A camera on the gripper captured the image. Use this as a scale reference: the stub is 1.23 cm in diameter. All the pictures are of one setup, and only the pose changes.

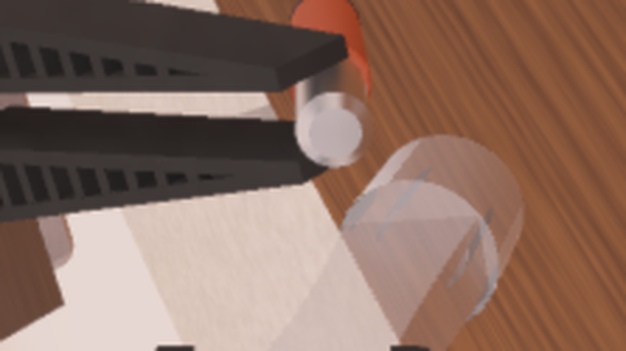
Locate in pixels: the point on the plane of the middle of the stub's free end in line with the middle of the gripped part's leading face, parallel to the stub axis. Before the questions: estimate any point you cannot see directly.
(440, 179)

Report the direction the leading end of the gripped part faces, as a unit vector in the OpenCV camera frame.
[0.32, -0.38, 0.87]

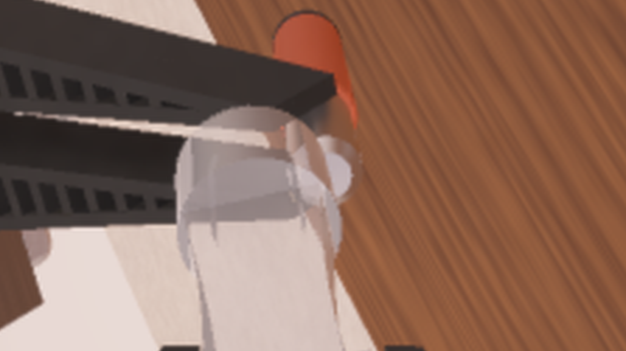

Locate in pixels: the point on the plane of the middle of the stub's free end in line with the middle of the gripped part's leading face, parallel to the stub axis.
(251, 144)

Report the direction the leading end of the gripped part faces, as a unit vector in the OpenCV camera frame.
[-0.11, -0.46, 0.88]

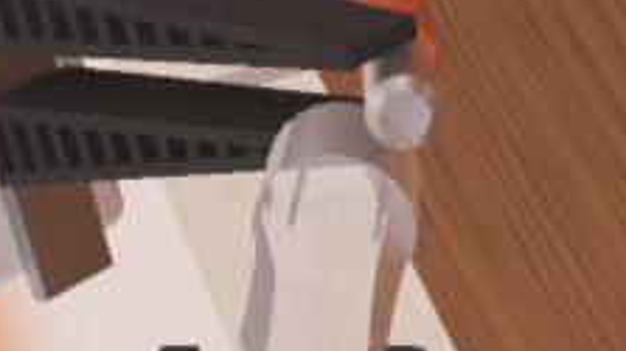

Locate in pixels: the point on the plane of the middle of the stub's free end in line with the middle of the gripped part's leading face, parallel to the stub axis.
(343, 150)

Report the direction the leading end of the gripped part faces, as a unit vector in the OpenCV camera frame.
[0.09, -0.47, 0.88]

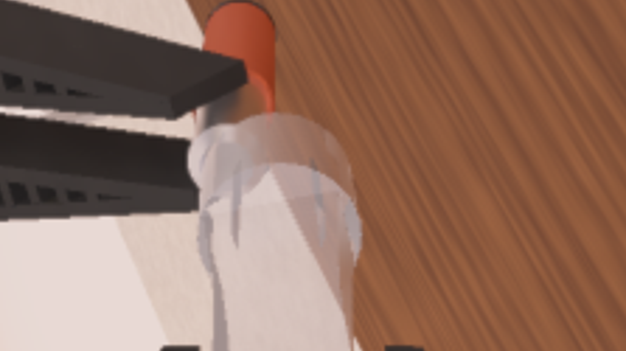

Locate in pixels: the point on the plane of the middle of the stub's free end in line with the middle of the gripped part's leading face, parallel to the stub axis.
(276, 169)

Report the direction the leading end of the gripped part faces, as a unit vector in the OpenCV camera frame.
[-0.05, -0.44, 0.90]

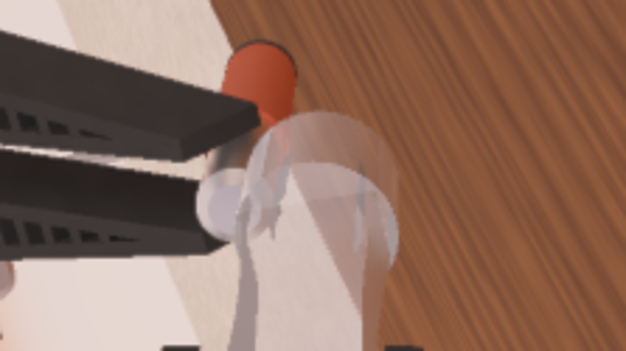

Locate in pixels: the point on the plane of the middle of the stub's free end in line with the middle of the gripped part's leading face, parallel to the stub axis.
(322, 177)

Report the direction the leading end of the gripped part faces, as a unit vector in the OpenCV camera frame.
[0.04, -0.44, 0.89]

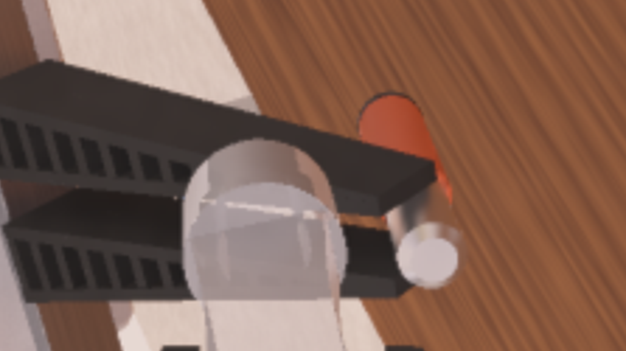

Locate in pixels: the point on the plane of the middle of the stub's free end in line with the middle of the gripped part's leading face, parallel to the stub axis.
(259, 166)

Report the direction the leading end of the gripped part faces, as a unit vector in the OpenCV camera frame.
[-0.09, -0.38, 0.92]

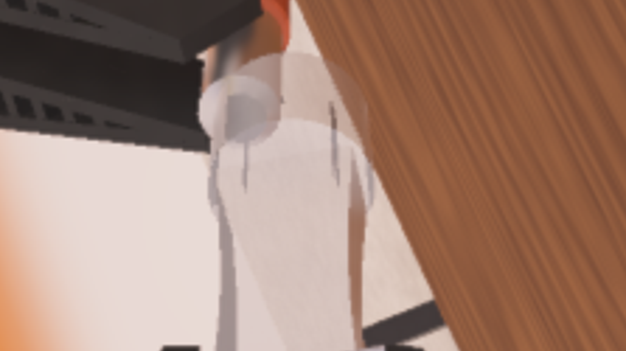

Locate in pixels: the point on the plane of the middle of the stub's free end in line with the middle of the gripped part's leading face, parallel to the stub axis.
(291, 116)

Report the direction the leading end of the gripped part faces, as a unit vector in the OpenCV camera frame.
[-0.02, -0.58, 0.81]

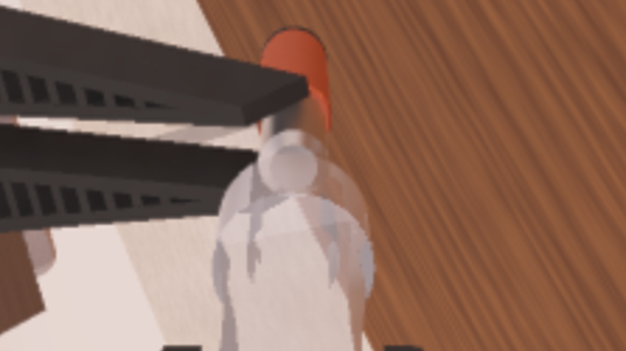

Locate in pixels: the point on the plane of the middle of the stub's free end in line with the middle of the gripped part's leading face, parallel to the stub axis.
(293, 167)

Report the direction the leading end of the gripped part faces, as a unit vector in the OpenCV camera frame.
[-0.02, -0.34, 0.94]
